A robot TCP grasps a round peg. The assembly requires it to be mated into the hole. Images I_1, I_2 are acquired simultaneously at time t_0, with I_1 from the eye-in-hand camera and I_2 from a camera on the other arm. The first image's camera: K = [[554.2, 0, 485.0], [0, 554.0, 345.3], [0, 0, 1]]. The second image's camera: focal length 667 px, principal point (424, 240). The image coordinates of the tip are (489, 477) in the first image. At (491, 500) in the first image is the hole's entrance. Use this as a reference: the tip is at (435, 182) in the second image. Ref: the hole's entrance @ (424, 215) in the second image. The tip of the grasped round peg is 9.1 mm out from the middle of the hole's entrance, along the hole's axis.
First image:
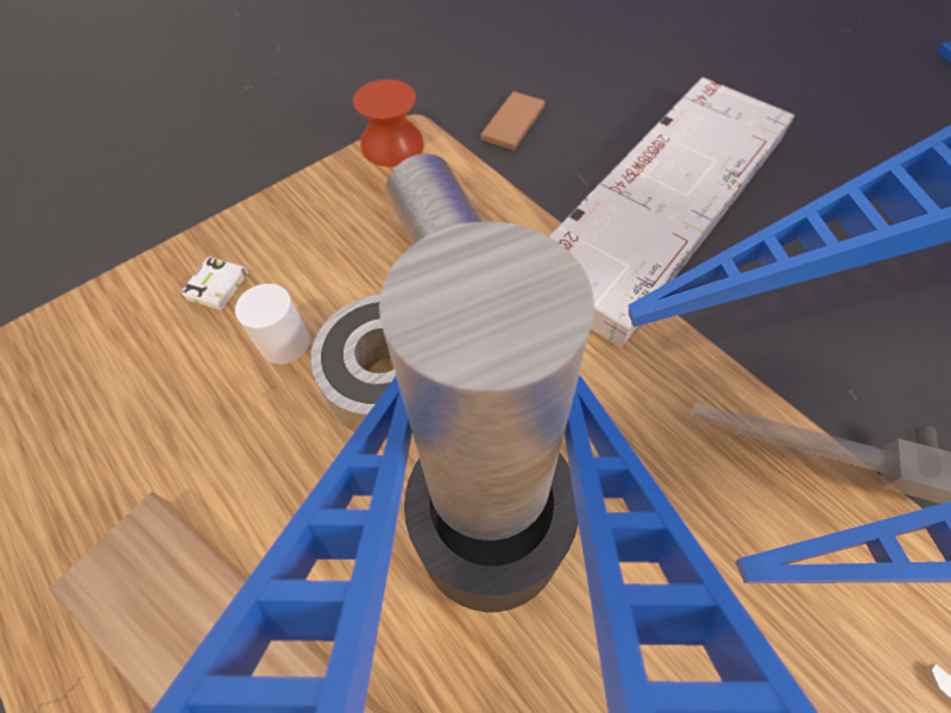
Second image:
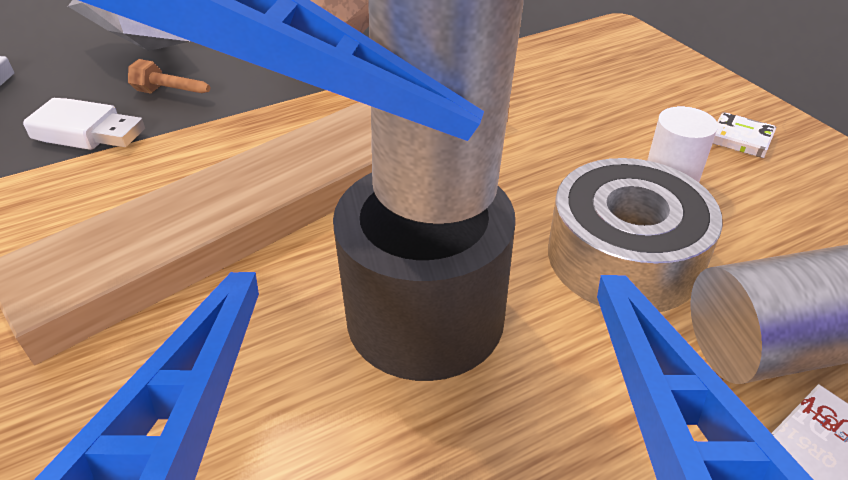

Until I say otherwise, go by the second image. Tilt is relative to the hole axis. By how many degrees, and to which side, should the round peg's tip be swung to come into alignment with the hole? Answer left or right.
2.6 degrees, right
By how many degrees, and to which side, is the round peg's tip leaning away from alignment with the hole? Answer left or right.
2.6 degrees, left
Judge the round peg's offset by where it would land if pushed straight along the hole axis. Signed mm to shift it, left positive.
2.4 mm
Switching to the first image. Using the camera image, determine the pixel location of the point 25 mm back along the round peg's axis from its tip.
(488, 428)
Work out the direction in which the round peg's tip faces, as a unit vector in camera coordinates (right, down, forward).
[0.01, 0.56, 0.83]
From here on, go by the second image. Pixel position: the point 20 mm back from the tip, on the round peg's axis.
(439, 99)
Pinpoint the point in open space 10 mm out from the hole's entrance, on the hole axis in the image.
(423, 179)
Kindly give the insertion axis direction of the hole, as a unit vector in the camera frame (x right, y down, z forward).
[0.01, 0.73, 0.68]
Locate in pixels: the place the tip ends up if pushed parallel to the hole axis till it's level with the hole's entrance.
(434, 214)
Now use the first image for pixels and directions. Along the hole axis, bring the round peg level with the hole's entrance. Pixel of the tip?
(489, 490)
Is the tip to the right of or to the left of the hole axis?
left
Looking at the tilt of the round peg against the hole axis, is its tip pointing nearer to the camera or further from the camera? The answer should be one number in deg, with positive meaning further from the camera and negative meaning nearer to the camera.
-2.6
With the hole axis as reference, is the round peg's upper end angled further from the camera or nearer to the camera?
further
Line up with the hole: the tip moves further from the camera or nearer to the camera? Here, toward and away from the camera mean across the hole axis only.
nearer
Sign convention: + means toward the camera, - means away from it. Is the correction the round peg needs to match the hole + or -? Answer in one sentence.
The correction is +.
